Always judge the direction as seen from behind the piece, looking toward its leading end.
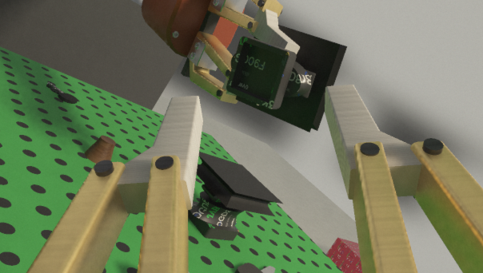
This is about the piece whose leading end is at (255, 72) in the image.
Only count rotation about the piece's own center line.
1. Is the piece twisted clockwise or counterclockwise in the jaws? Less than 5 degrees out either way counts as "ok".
Clockwise
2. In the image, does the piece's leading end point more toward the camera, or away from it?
Toward
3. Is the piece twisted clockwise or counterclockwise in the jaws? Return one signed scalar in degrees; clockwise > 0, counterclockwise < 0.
10
